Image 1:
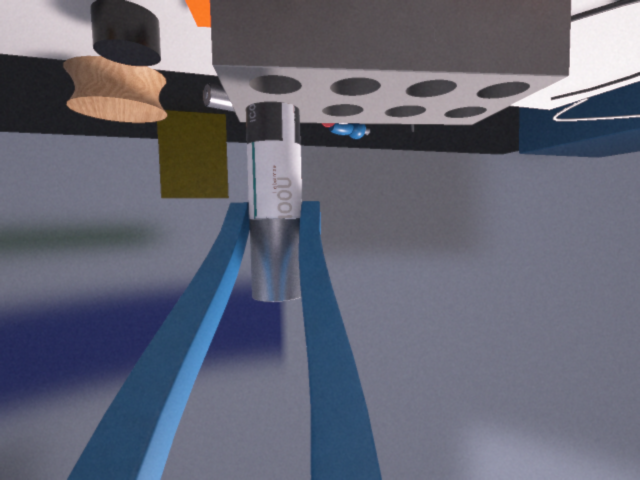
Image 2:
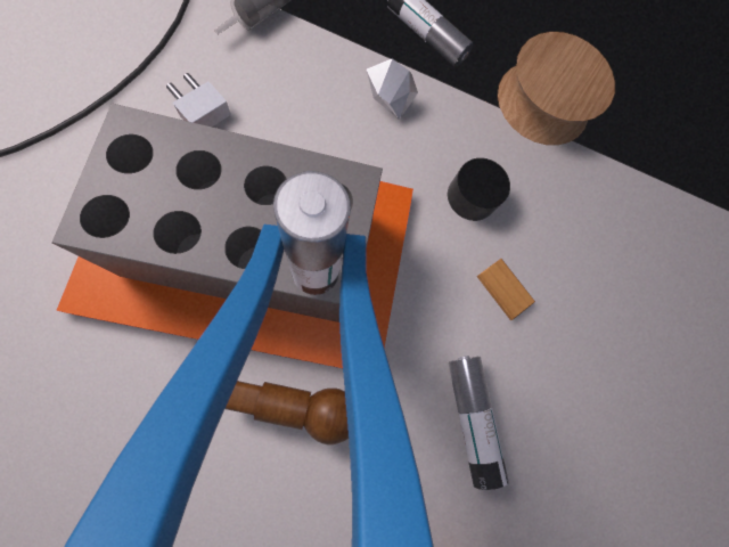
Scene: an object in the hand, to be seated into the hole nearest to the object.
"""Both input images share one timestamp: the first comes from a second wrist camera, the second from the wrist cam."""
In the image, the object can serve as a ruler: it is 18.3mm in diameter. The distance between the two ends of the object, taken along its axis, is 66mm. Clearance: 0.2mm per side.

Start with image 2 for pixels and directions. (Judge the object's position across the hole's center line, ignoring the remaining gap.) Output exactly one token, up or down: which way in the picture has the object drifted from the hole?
down

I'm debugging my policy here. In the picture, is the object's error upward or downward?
Downward
